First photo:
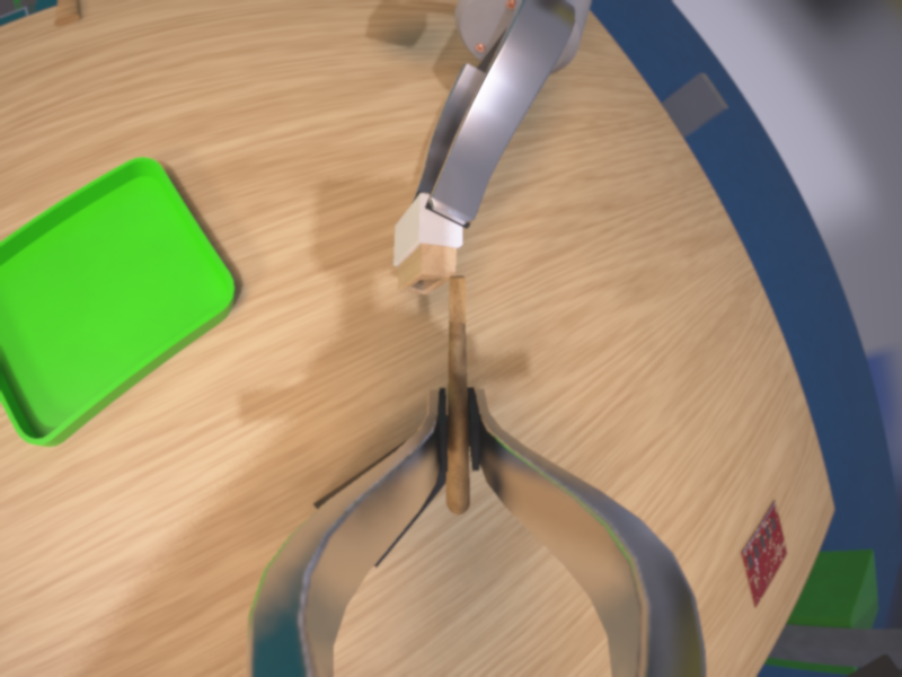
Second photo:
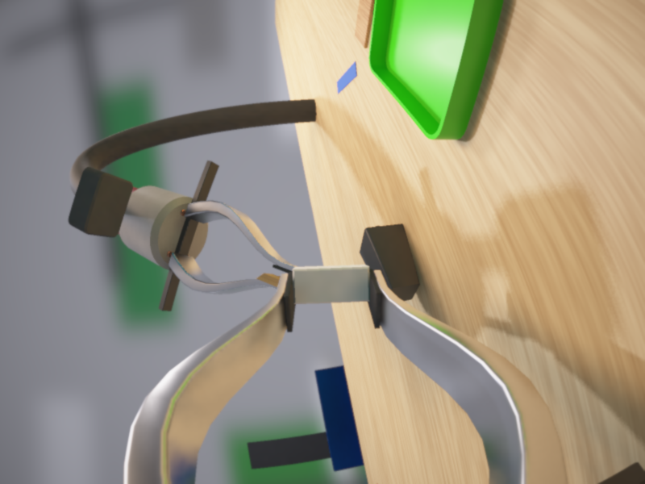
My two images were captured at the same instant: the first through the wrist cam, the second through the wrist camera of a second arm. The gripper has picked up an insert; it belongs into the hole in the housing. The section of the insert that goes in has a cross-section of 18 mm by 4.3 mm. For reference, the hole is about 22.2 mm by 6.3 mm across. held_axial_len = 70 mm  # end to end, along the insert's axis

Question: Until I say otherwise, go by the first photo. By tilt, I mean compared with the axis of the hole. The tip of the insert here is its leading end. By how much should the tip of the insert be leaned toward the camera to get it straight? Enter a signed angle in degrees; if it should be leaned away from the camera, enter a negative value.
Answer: -17°

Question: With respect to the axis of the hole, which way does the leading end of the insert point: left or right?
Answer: left

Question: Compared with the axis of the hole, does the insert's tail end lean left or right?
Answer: right

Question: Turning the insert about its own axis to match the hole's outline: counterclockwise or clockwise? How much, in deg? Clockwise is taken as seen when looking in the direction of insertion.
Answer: 21° clockwise

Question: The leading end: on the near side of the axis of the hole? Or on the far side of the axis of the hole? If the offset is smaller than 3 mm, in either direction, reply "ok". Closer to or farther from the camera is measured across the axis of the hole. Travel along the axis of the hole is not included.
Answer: near side

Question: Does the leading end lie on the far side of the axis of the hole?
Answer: no
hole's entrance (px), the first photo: (424, 285)
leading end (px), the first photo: (456, 276)
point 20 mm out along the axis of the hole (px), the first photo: (423, 343)
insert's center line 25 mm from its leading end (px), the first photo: (457, 363)
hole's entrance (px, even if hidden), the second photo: (330, 279)
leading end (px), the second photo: (271, 280)
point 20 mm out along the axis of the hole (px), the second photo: (329, 276)
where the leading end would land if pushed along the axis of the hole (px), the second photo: (270, 281)
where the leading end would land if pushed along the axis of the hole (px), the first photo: (457, 263)
